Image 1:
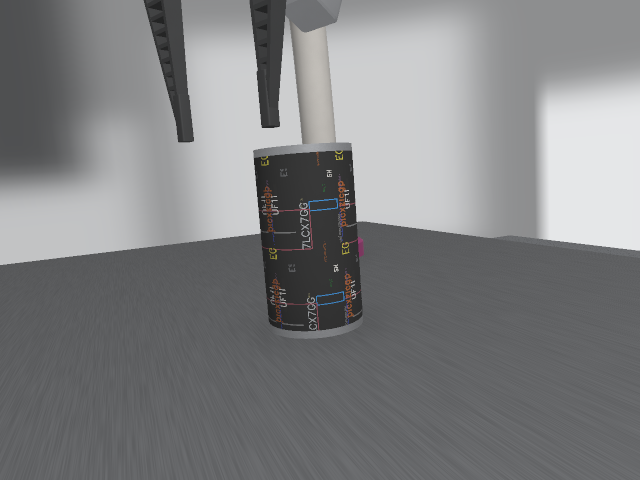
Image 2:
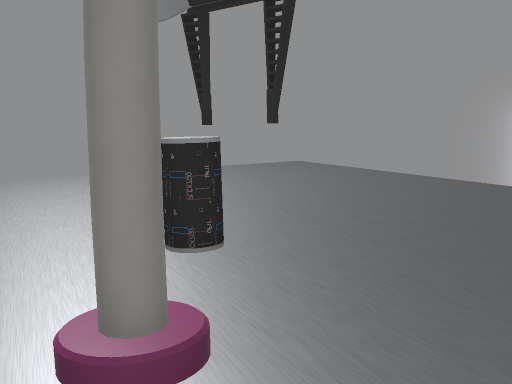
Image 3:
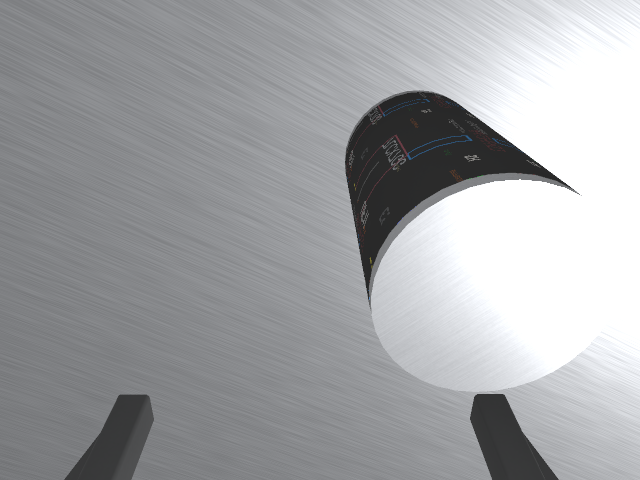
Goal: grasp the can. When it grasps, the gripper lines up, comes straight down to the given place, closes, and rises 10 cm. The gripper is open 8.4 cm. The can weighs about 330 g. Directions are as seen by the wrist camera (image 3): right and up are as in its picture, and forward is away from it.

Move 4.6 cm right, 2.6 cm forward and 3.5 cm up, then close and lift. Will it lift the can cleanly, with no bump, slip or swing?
Yes.

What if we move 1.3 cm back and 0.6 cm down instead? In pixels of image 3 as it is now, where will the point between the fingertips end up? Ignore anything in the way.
(311, 449)

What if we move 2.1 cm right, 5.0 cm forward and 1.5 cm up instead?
(371, 320)

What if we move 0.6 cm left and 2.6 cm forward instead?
(294, 378)

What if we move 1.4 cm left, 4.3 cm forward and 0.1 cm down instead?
(274, 368)

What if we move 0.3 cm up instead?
(312, 396)

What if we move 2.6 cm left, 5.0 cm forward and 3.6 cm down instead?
(244, 457)
